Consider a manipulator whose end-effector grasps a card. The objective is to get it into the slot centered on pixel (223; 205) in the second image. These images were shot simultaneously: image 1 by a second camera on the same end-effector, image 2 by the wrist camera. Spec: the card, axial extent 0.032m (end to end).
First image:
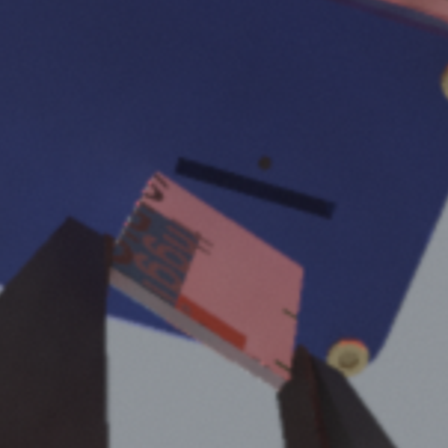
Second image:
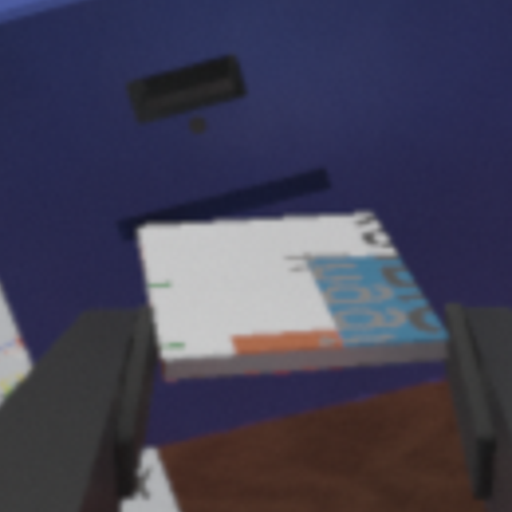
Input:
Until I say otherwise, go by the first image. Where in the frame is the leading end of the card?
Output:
(226, 226)
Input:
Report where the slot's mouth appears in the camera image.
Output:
(255, 188)
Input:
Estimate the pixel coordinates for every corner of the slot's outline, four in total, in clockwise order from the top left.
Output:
(178, 156), (336, 203), (330, 219), (173, 173)
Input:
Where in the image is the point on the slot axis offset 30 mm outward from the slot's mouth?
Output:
(272, 267)
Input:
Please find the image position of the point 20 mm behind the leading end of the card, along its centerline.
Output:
(207, 284)
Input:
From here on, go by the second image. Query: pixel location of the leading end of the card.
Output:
(256, 230)
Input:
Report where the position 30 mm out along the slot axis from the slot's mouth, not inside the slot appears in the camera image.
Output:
(216, 333)
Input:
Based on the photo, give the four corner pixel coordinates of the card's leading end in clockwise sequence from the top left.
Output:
(139, 227), (371, 213), (370, 233), (140, 246)
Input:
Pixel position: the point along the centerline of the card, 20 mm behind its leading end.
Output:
(286, 304)
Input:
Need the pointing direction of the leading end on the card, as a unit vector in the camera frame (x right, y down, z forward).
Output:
[-0.14, -0.39, 0.91]
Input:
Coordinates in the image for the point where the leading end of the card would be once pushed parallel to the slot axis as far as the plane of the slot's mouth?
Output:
(256, 178)
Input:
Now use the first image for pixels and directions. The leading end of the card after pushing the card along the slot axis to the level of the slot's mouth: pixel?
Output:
(222, 192)
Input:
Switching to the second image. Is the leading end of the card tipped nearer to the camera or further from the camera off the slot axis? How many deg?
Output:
5° further
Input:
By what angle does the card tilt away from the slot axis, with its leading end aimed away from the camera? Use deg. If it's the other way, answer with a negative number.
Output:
5
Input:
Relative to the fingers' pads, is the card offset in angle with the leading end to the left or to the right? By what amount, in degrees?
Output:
8° left
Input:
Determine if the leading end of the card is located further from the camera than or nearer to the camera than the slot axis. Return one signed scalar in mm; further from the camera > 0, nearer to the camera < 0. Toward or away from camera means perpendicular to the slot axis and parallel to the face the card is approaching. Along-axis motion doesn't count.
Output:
-3
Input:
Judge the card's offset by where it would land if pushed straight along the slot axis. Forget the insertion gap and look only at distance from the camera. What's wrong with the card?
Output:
Too close to the camera.
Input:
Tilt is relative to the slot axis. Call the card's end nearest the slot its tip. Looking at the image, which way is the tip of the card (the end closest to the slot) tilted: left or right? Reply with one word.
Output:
left
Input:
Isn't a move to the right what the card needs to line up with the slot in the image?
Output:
No
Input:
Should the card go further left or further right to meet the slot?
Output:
left
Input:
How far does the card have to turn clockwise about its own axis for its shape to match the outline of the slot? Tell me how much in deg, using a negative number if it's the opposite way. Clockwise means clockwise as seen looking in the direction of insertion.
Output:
-15
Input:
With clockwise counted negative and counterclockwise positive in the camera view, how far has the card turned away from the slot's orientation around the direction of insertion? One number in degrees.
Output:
-15°
